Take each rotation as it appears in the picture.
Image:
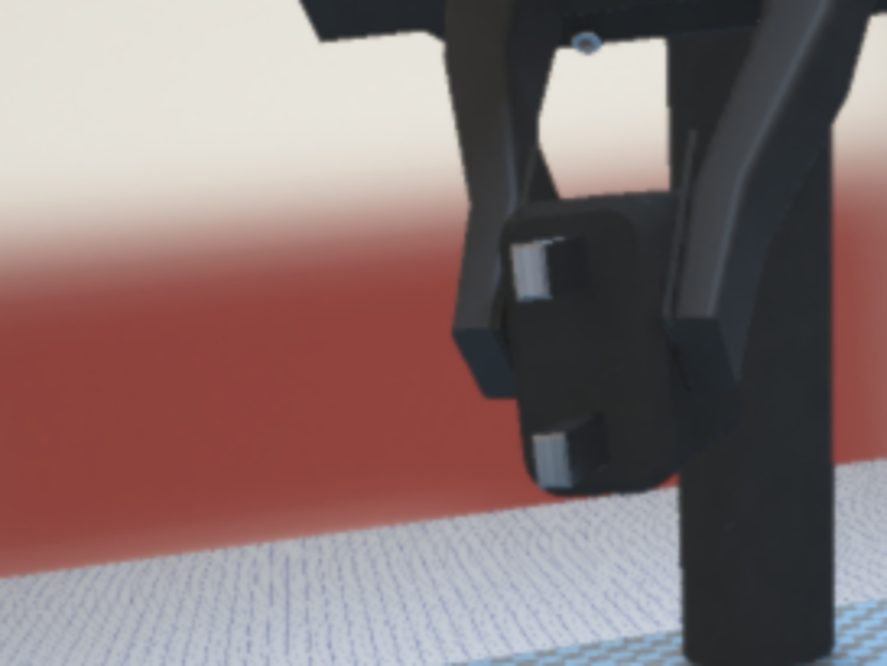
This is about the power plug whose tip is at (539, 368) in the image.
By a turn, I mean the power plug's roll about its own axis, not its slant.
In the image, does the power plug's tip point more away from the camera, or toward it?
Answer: toward

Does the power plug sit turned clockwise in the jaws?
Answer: no

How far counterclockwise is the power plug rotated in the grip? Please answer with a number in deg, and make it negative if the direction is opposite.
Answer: 2
